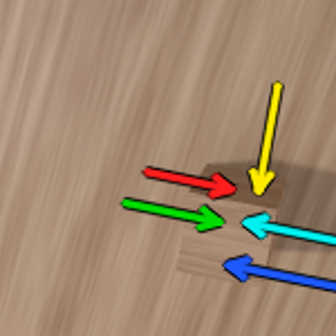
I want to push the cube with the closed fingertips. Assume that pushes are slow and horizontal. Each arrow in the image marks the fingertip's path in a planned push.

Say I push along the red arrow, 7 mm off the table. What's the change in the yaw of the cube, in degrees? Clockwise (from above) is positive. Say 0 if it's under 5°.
33
